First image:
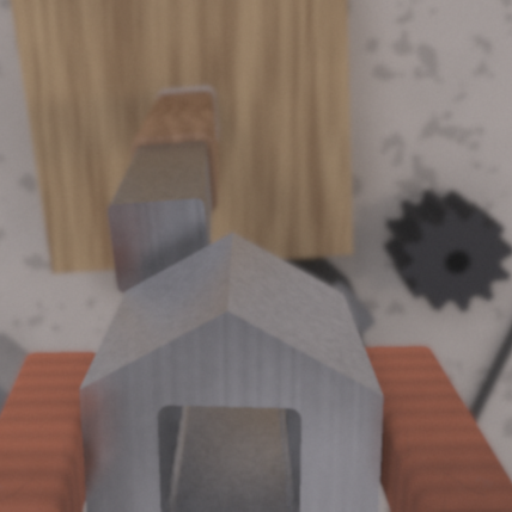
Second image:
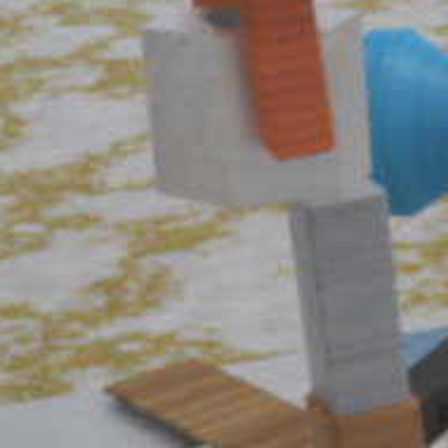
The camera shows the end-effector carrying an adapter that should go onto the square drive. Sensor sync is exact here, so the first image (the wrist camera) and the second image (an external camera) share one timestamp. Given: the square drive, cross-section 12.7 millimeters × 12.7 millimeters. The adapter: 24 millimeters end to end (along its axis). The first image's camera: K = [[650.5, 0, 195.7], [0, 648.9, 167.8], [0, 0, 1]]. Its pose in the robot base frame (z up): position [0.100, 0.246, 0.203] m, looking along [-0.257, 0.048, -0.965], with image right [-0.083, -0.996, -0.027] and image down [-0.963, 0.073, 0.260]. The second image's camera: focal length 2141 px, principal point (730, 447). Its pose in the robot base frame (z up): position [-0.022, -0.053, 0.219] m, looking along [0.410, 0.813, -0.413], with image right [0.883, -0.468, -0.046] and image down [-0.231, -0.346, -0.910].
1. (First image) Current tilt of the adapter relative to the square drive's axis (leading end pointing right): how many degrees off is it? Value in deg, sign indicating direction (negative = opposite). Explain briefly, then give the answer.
Leading end at (233, 349)
20 mm back along its center line: (230, 444)
If it were straight, that would be at (239, 456)
The difference has a component of 9.9 px left
At about 10.12 px/mm, that's 9.9 / 10.12 = 1.0 mm
Its tail end leans asin(1.0 / 20) = 3° that way, so its leading end points right
Answer: +3
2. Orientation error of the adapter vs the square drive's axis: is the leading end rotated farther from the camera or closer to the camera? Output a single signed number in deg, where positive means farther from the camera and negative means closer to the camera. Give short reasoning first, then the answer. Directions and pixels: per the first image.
If it were straight, the adapter would be seen about 31° from end-on
It's seen about 27° from end-on
Its tail end leans 31 - 27 = 4° closer to the camera, so its leading end points farther from the camera
Answer: +4
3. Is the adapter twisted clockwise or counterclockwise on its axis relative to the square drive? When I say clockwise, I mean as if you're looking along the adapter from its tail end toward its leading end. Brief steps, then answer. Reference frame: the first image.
Across its leading end, its midline runs from (128, 347) to (341, 351)
Matched to the square drive, that would run from (128, 353) to (341, 345)
So it's rolled about 4° clockwise
Answer: Clockwise
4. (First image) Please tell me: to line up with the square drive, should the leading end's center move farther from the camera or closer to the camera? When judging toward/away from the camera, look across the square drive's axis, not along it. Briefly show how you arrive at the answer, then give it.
The first image: leading end at (233, 349), square drive at (159, 246)
The second image: leading end at (266, 183), square drive at (334, 189)
Let g be the gap along the axis, d the offset away from the first image's camera, and s the offset to the right in the first image
s ≈ 10.5 mm
In the first image it looks 10.9 mm out along the axis: 0.38 g + 0.91 d - 0.15 s = 10.9
In the second image it looks 1.8 mm out along the axis: 0.96 g - 0.04 d - 0.28 s = 1.8
Solving: g = 5.4 mm, d = 11.4 mm
Answer: Closer
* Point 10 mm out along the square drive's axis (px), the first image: (152, 278)
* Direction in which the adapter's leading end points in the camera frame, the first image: [0.07, -0.20, 0.98]
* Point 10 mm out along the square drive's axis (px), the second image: (326, 125)
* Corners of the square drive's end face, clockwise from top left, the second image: (281, 186), (360, 171), (387, 192), (307, 207)
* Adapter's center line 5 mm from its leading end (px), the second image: (263, 150)
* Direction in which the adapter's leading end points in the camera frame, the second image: [0.00, 0.94, 0.35]
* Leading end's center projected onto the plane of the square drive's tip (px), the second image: (271, 219)
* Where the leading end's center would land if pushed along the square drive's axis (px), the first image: (232, 328)
